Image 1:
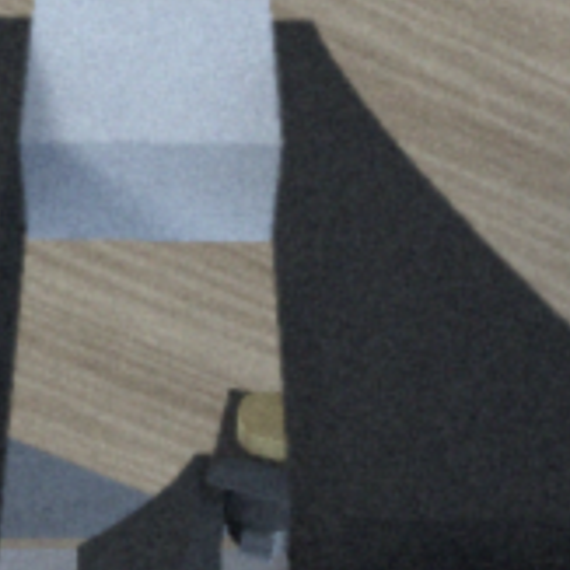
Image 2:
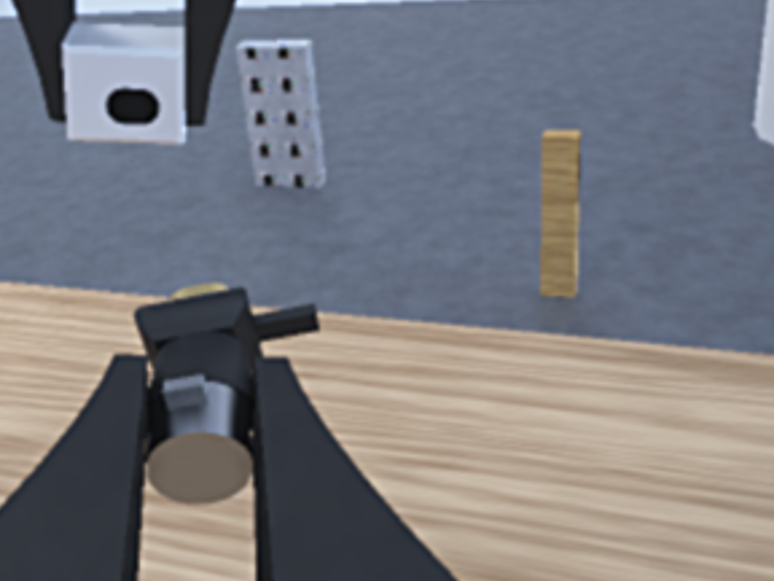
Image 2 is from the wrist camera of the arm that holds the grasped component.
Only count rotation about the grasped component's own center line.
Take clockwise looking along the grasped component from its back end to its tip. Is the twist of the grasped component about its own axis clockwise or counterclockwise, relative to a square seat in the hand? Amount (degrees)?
Counterclockwise, 14°
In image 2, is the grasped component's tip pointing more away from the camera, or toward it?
Away
